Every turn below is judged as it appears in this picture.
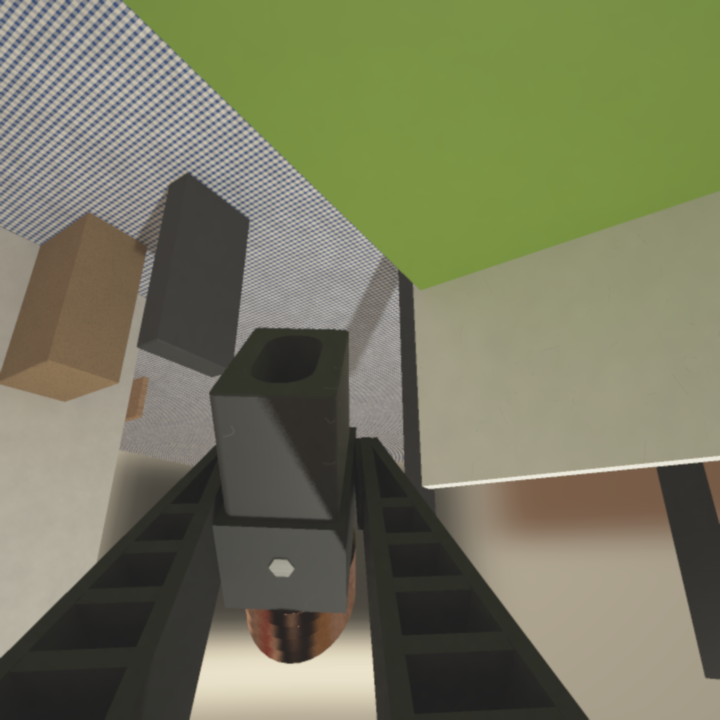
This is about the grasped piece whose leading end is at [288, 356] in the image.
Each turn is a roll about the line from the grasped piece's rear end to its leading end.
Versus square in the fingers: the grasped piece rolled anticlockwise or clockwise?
Clockwise
